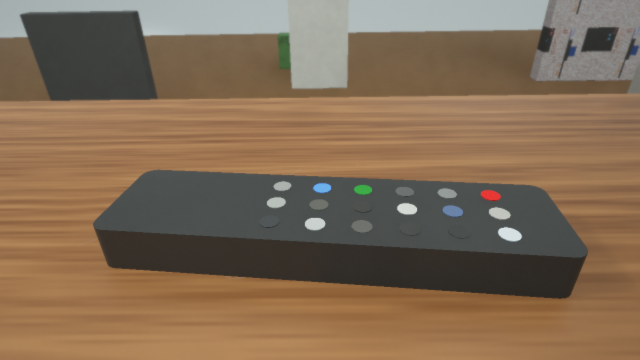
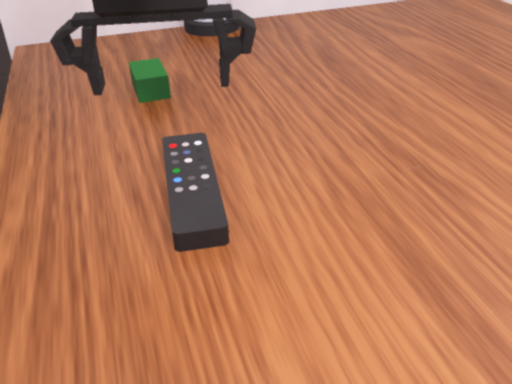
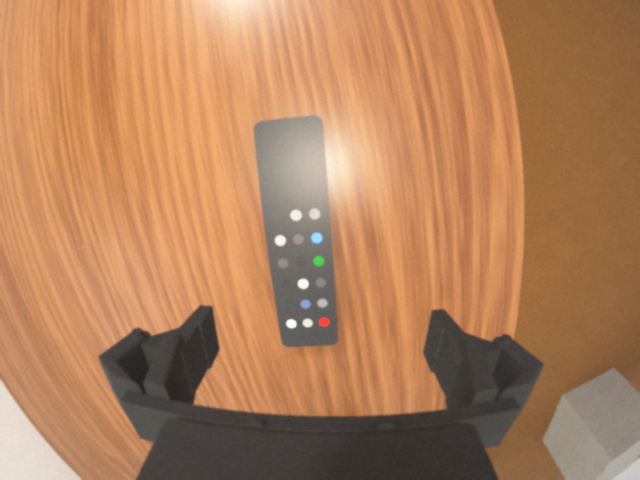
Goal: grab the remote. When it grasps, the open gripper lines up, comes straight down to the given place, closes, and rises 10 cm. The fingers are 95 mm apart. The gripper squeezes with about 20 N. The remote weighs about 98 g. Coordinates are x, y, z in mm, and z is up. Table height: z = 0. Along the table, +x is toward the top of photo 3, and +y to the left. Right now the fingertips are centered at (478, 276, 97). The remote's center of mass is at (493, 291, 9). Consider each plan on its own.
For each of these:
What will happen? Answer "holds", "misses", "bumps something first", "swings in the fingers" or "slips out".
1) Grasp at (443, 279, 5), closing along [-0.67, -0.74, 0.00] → bumps something first
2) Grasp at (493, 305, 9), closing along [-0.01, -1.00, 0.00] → holds
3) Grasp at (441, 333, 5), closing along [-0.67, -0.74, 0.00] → bumps something first
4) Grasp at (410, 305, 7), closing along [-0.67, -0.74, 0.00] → slips out
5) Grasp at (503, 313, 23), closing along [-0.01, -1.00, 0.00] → misses
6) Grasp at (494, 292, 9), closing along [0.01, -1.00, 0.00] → holds
